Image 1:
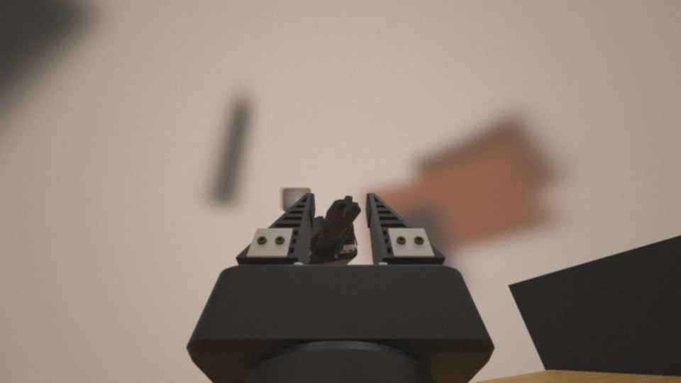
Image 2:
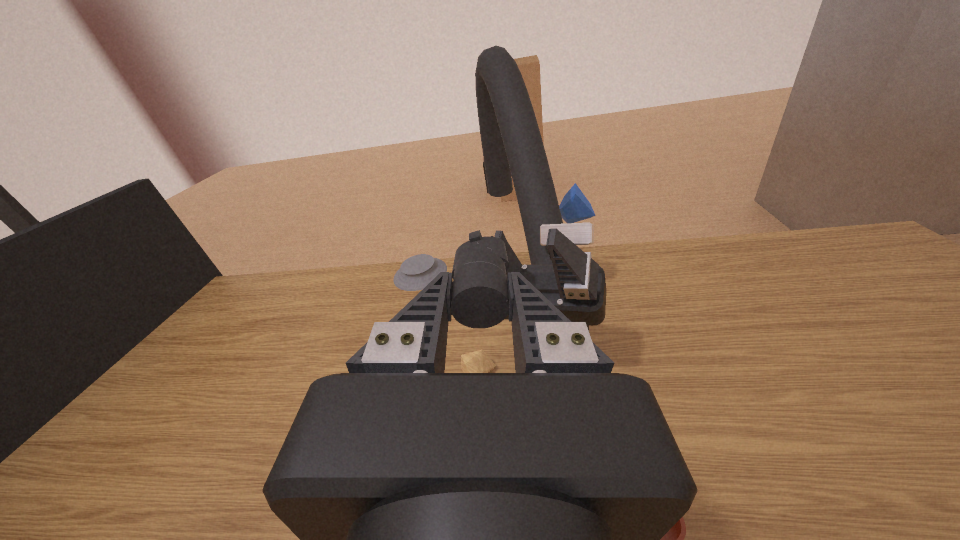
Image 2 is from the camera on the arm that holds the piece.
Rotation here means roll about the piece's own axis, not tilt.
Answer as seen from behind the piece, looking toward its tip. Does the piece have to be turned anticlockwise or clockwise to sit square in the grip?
clockwise
